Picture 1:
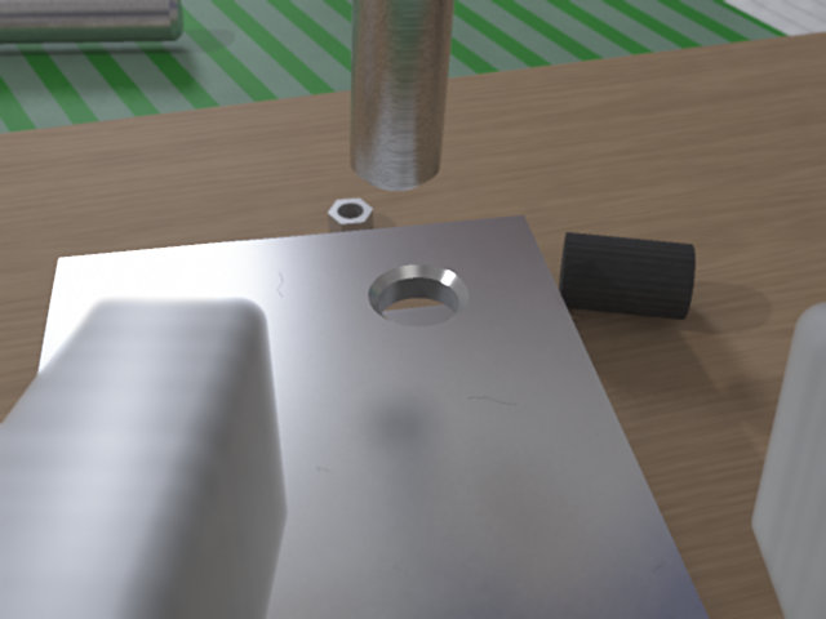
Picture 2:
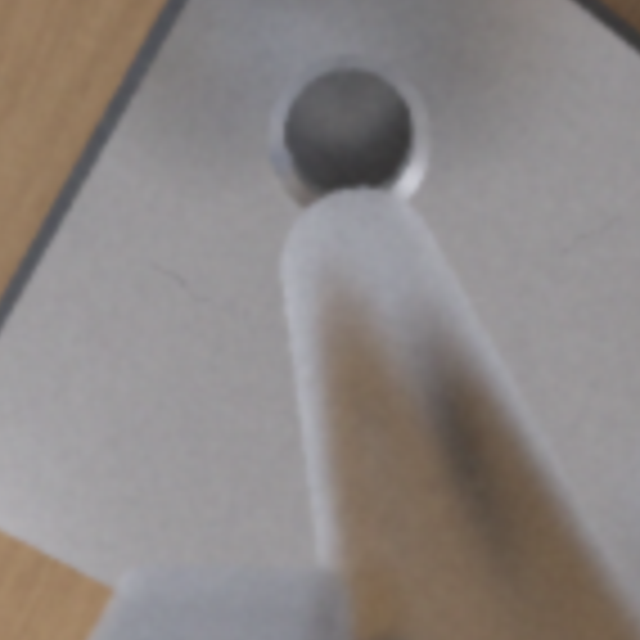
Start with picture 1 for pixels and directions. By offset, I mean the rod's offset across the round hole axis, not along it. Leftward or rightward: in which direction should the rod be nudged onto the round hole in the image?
Rightward

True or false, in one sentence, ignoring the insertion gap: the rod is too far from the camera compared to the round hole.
False, it is not too far from the camera.

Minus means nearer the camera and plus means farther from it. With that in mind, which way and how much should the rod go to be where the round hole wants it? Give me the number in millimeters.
+3.8 mm

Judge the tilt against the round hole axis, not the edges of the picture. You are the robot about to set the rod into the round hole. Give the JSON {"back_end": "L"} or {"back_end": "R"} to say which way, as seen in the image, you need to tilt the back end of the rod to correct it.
{"back_end": "L"}
